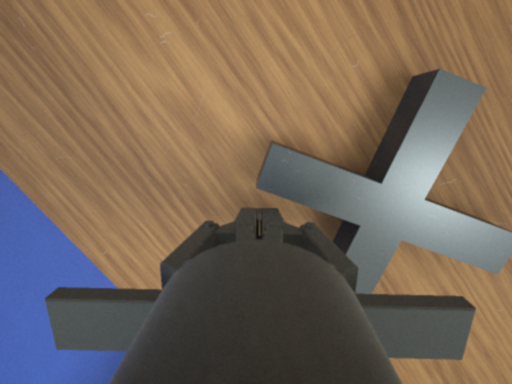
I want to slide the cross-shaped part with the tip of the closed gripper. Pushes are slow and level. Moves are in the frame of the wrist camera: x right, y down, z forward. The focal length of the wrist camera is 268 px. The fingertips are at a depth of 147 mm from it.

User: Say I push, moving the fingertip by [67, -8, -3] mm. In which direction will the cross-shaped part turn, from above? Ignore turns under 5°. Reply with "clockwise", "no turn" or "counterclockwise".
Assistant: no turn
